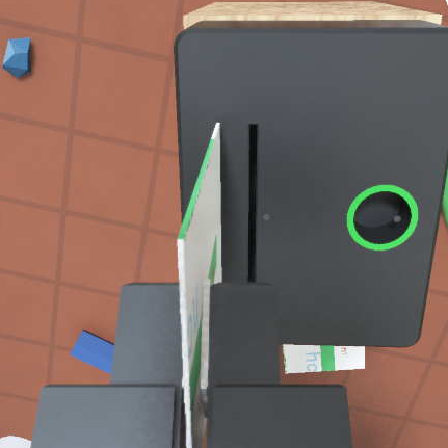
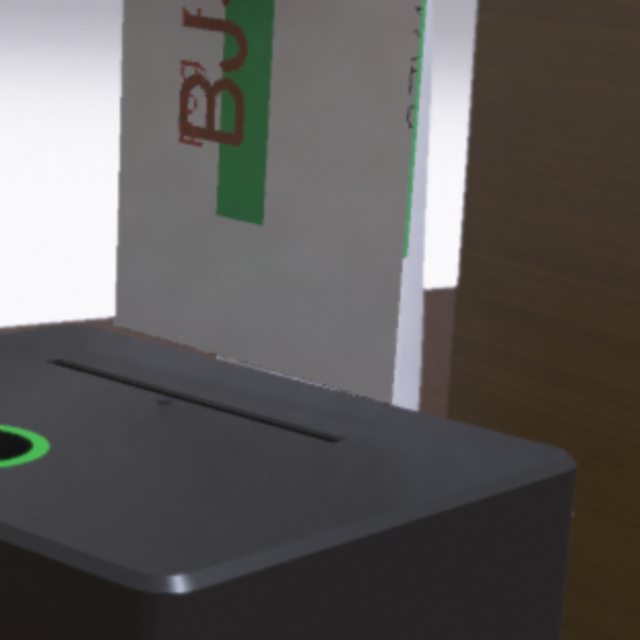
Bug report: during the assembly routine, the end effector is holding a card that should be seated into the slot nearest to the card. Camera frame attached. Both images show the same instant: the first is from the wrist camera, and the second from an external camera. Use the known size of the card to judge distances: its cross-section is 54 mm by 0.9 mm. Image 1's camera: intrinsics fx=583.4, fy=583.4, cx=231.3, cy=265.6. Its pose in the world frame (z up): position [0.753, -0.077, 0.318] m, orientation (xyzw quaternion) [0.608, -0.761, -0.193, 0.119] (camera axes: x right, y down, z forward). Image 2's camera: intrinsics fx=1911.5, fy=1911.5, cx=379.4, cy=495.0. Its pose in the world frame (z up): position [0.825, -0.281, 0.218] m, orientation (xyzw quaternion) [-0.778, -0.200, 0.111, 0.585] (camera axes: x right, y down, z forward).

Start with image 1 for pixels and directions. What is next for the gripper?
Move the card 9.9 mm right and 0.9 mm away from the camera. Then guide it straight in.
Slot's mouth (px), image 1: (252, 216)
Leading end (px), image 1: (219, 214)
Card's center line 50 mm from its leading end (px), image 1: (205, 291)
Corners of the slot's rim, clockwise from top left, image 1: (249, 125), (257, 125), (254, 295), (247, 295)
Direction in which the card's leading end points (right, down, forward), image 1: [0.04, -0.42, 0.91]
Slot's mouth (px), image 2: (187, 398)
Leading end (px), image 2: (247, 363)
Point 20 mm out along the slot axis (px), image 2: (191, 255)
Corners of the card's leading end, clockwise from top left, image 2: (120, 327), (124, 327), (388, 402), (384, 403)
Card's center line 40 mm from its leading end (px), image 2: (261, 77)
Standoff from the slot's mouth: 4.0 mm
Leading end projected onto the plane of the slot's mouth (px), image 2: (245, 390)
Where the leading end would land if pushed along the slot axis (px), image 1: (220, 209)
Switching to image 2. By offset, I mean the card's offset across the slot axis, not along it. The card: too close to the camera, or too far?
Too far
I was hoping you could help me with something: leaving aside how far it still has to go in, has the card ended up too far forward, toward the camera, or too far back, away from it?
back
